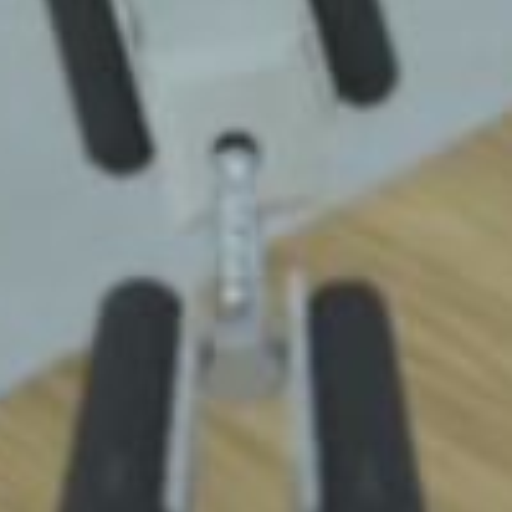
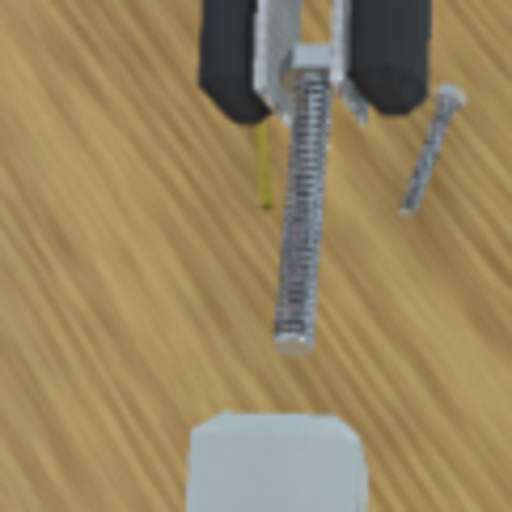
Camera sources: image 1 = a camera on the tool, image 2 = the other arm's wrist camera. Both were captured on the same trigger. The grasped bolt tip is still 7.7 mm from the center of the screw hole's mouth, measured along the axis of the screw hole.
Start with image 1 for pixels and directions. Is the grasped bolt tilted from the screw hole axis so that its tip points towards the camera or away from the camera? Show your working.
Tip at [233, 167]
30 mm back along its center line: [243, 364]
If it were straight, that would be at [233, 300]
The difference has a component of 67.1 px away from the camera
At about 12.49 px/mm, that's 67.1 / 12.49 = 5.4 mm
Its back end leans asin(5.4 / 30) = 10° that way, so its tip points towards the camera
Answer: Towards
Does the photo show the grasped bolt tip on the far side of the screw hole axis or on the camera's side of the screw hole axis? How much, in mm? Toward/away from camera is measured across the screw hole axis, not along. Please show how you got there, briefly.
Image 1: tip at [233, 167], screw hole at [235, 154]
Image 2: tip at [292, 347], screw hole at [290, 433]
Let g be the gap along the axis, d the offset away from image 1's camera, and s the offset to the right in image 1
s ≈ -0.2 mm
In image 1 it looks 1.1 mm out along the axis: 0.32 g + 0.95 d = 1.1
In image 2 it looks 7.9 mm out along the axis: 0.98 g - 0.21 d - 0.06 s = 7.9
Solving: g = 7.7 mm, d = -1.4 mm
Answer: 1.4 mm to the camera's side
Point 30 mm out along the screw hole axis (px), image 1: [235, 278]
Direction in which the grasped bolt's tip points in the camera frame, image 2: [-0.08, 0.92, -0.40]
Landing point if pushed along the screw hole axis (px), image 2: [288, 429]
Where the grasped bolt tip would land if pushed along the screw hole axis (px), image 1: [233, 139]
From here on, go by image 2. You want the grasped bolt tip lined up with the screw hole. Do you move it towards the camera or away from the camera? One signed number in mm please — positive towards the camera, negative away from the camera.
-1.4
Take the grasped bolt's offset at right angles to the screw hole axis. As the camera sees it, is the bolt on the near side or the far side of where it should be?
the near side
